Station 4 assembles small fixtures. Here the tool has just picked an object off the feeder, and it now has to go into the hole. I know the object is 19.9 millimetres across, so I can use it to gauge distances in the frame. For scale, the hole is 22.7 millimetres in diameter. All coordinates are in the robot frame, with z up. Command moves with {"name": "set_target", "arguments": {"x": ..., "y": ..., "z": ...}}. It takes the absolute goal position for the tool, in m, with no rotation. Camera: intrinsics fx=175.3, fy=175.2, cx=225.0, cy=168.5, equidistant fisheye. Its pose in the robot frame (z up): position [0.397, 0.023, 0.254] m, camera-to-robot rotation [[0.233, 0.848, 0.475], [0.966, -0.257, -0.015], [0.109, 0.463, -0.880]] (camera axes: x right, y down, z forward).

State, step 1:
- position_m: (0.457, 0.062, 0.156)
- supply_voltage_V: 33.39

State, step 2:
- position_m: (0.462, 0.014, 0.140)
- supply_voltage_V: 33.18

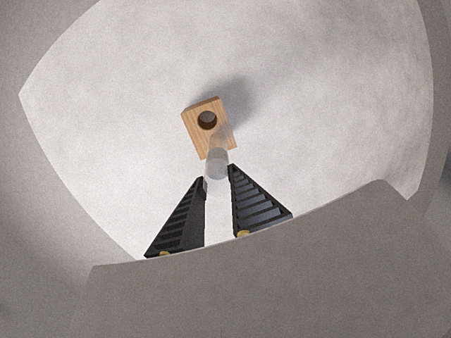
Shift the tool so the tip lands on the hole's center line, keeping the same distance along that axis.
{"name": "set_target", "arguments": {"x": 0.438, "y": 0.009, "z": 0.140}}

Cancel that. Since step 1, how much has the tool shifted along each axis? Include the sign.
(0.005, -0.048, -0.016)
